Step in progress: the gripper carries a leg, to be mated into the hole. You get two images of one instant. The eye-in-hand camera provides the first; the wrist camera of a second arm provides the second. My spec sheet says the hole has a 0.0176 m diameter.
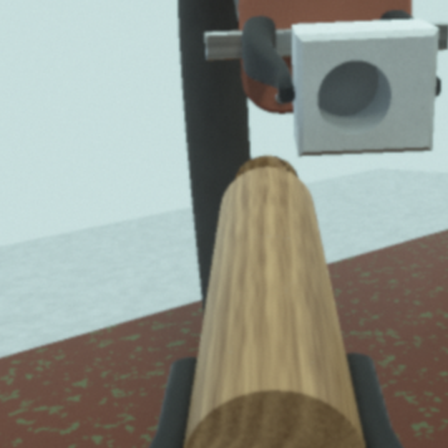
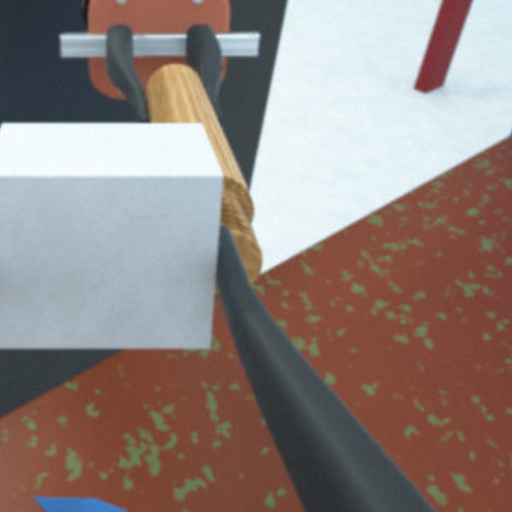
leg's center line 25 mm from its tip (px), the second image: (207, 205)
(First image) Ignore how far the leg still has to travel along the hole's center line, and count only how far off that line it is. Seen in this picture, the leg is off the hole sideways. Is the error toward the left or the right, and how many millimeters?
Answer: Toward the left, 20.8 mm
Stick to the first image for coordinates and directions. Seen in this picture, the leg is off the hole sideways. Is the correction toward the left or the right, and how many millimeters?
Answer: Toward the right, 20.8 mm
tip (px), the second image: (225, 264)
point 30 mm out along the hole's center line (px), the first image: (372, 127)
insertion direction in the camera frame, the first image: [0.00, -0.40, 0.92]
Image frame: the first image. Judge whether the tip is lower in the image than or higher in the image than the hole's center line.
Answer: lower
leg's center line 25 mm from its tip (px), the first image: (267, 219)
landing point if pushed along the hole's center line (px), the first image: (266, 176)
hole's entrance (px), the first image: (354, 98)
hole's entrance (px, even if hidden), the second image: (118, 201)
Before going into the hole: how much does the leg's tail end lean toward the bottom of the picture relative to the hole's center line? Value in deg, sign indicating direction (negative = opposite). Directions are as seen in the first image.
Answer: -2
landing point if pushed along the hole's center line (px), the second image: (232, 288)
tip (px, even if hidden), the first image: (266, 186)
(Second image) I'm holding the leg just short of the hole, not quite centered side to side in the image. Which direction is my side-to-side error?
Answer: Rightward.
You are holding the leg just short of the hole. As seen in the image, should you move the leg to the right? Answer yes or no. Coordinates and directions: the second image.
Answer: No
